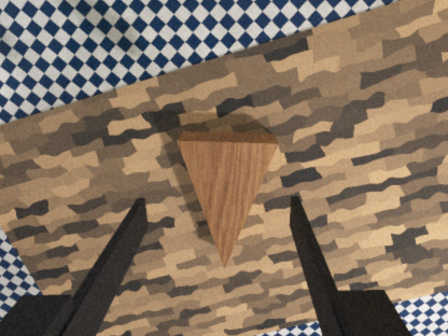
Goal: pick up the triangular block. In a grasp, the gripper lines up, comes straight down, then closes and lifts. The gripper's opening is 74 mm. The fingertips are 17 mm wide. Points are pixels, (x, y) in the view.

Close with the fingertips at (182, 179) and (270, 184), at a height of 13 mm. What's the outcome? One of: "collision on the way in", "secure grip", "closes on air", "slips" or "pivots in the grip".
secure grip
